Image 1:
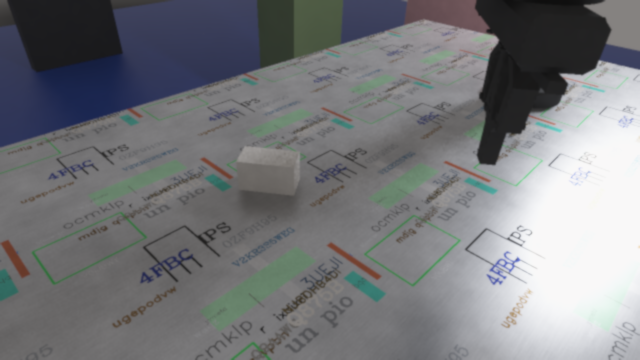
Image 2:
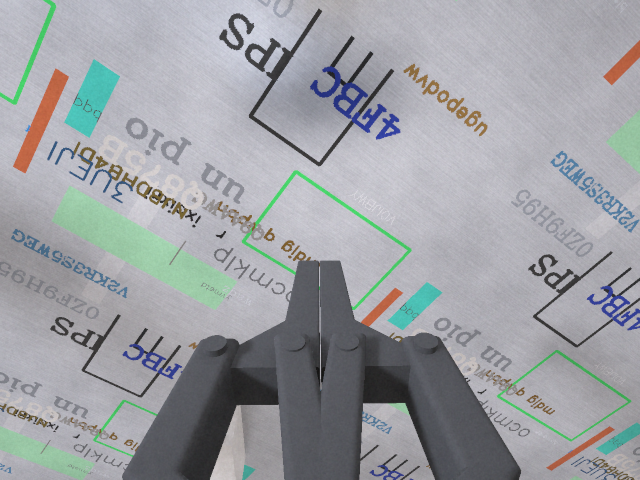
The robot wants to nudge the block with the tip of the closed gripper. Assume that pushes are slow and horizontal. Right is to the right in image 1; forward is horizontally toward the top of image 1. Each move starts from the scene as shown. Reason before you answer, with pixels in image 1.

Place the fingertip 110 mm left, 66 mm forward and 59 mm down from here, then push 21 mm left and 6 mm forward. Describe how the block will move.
Center of mass: [269, 170]
Path: [314, 175] to [290, 170]
The line of the push goes through the center of mass.
That leaves almost no lever to turn it.
Answer: It slides along with almost no turn.

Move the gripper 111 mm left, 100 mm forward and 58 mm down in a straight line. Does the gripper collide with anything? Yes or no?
Path of the gripper's tip: [485, 160] to [314, 153]
Height above the table: 78 mm to 20 mm
Nothing is in the way.
Answer: No

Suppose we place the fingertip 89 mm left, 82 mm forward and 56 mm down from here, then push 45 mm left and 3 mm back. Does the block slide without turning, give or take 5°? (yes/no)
Center of mass: [269, 170]
Path: [338, 162] to [287, 162]
The line of the push goes through the center of mass.
That leaves almost no lever to turn it.
Answer: yes

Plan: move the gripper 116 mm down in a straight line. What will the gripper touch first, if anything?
Path of the gripper's tip: [485, 160] to [449, 283]
Height above the table: 78 mm to -38 mm
After 79 mm, a finger hits the table at [453, 248].
Answer: The table

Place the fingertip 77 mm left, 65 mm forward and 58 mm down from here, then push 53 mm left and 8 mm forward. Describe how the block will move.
Center of mass: [269, 170]
Path: [354, 175] to [291, 169]
Looking along the push, its line passes 2 mm left of the center of mass.
That leaves almost no lever to turn it.
Answer: It slides along with almost no turn.
